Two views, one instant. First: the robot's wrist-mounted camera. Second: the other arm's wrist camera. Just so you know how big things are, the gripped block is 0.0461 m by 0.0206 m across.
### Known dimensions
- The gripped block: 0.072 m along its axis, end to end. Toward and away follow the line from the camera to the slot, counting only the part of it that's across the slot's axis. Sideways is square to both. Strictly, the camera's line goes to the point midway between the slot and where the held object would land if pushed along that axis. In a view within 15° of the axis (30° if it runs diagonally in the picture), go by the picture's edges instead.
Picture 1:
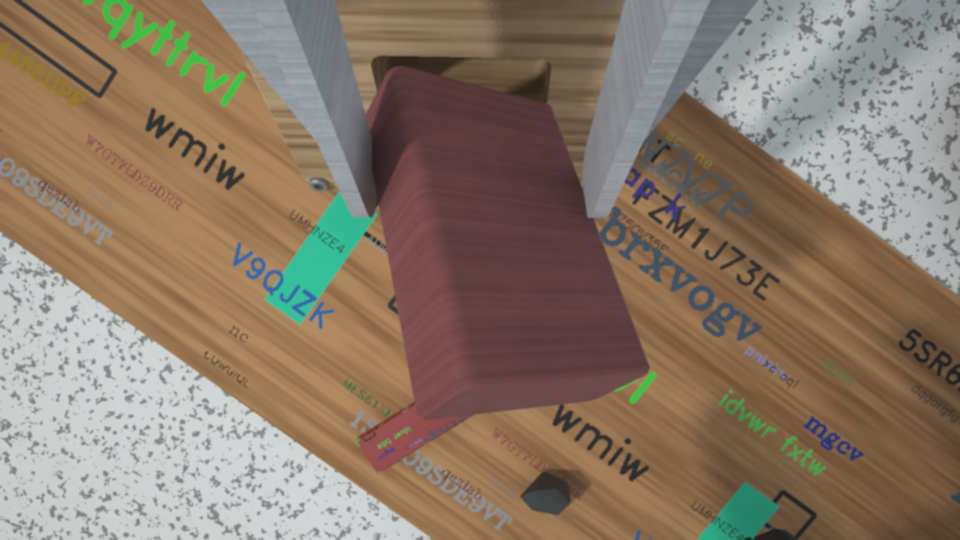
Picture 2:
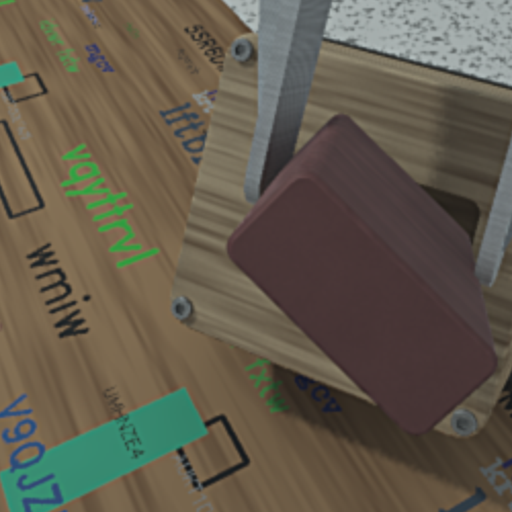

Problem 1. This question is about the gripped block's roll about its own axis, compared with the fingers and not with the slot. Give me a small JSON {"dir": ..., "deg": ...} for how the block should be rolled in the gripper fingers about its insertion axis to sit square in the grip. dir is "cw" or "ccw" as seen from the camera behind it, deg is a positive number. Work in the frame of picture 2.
{"dir": "ccw", "deg": 30}

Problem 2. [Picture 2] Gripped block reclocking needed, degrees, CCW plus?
+30°

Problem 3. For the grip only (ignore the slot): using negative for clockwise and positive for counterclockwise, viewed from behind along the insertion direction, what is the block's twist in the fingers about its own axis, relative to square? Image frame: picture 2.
-30°

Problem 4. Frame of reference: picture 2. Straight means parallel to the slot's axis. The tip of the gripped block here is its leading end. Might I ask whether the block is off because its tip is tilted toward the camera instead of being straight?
No

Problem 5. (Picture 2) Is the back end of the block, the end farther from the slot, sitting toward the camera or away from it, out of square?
Toward the camera

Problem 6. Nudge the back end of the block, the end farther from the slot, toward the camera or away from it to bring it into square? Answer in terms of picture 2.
Away from it

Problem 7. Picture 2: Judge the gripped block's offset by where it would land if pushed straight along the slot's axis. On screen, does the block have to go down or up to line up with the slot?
Down

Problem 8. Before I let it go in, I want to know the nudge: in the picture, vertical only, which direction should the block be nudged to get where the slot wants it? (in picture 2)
Down

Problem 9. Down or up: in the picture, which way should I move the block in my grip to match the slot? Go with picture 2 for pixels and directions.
down

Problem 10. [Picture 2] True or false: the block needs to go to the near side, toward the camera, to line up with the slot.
False

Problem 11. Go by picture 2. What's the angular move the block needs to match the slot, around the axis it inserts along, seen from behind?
31 degrees counterclockwise

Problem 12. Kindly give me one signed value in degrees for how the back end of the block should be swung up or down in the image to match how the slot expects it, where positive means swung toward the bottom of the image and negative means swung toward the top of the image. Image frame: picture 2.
-11°

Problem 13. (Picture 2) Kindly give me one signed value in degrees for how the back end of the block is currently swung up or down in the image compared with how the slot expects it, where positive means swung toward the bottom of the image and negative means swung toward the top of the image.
+11°
